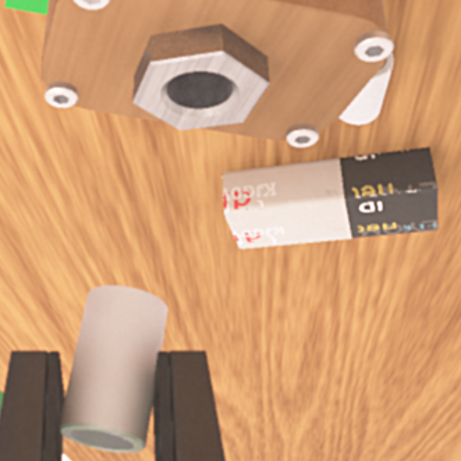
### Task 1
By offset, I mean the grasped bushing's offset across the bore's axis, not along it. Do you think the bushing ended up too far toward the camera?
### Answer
Yes

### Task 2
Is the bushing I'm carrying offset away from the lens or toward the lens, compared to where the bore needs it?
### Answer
It's offset toward the lens.

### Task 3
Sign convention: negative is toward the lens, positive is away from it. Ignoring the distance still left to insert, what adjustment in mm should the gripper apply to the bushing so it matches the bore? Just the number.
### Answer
7.4

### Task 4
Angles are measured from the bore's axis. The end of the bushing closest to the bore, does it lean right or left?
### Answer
It leans right.

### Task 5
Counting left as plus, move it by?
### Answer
-12.1 mm

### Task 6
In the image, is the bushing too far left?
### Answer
Yes
